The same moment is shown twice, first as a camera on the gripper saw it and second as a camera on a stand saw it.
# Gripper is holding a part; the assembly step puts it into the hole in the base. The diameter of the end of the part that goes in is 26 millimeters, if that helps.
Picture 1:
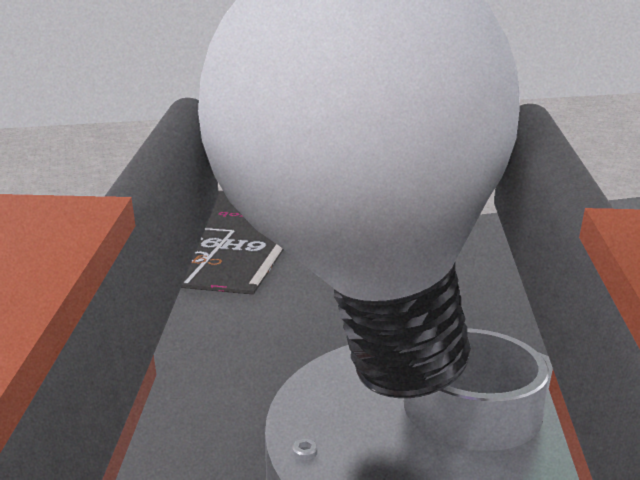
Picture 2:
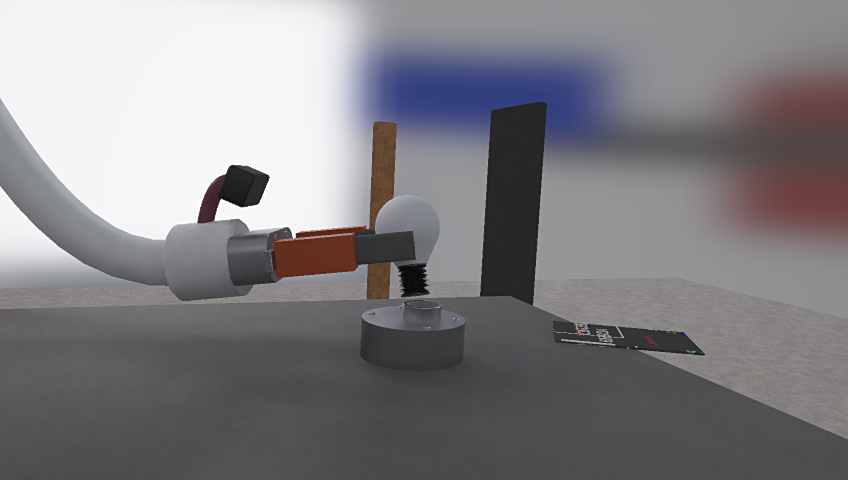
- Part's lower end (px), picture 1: (412, 360)
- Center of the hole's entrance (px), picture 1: (476, 360)
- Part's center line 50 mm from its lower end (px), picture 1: (367, 154)
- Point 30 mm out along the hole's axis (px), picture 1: (488, 237)
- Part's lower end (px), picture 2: (415, 295)
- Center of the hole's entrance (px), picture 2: (422, 304)
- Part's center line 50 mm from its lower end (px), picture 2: (408, 237)
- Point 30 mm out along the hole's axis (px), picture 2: (424, 268)
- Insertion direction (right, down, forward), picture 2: [-0.05, 0.99, 0.11]
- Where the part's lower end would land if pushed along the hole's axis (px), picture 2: (415, 299)
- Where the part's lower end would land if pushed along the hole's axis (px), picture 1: (411, 374)
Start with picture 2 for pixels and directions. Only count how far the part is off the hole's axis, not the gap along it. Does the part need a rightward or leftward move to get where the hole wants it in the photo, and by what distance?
Rightward, 6.5 mm
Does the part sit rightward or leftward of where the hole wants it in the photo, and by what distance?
Leftward, 6.5 mm
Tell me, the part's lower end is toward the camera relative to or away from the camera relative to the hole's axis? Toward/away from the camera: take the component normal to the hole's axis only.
Away
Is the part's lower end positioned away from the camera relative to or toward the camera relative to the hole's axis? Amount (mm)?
Away, 15.5 mm
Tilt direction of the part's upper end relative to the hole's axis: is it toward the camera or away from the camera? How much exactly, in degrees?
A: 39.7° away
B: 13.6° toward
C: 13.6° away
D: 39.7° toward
C
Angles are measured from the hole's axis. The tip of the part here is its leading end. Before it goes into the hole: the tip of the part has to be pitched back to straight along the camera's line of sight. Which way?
Away from the lens
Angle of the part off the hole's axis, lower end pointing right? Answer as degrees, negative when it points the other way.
9.4
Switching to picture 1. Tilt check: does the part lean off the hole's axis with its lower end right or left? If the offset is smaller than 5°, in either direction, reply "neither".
Right
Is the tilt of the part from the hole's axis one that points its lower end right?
Yes
